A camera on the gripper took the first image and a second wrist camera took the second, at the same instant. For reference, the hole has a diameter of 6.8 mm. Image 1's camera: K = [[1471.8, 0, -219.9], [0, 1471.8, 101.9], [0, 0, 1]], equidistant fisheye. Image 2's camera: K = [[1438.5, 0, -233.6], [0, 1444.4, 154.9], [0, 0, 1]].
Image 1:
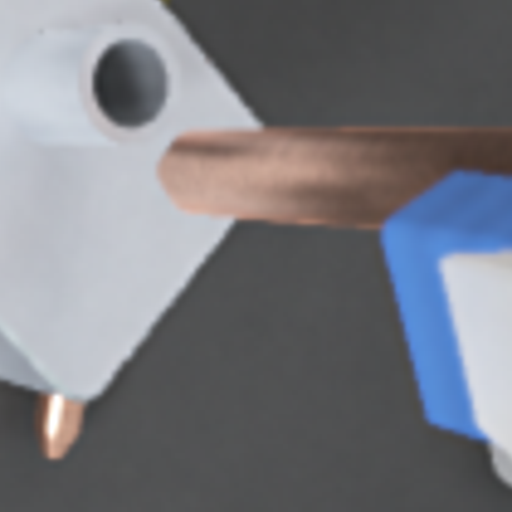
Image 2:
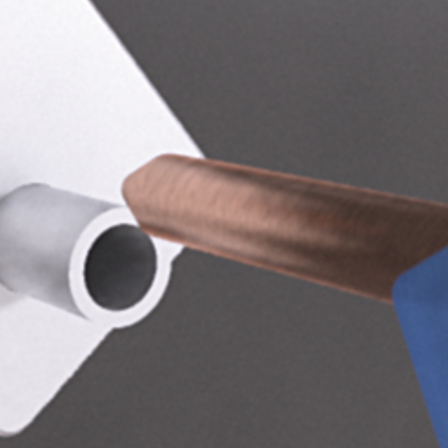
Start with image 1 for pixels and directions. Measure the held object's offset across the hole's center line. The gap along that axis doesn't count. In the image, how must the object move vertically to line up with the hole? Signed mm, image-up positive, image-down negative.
+6 mm
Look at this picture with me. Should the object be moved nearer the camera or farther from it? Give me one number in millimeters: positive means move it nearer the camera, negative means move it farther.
+1 mm
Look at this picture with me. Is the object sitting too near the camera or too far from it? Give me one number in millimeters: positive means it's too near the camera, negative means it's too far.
-1 mm
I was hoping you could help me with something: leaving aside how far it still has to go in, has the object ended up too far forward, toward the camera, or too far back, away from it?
back
